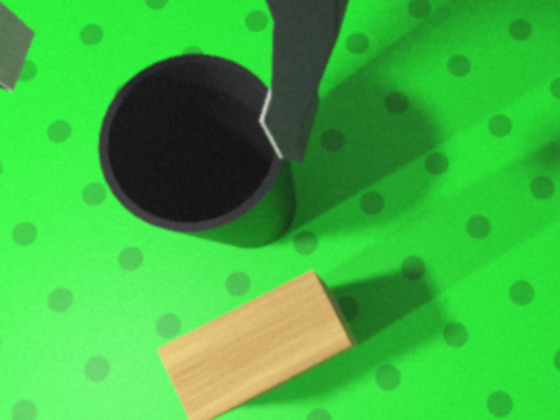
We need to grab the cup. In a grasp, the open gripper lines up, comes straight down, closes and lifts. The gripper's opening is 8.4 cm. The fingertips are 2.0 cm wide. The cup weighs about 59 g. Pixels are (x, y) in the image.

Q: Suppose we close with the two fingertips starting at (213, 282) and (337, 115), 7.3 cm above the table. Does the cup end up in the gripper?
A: No.
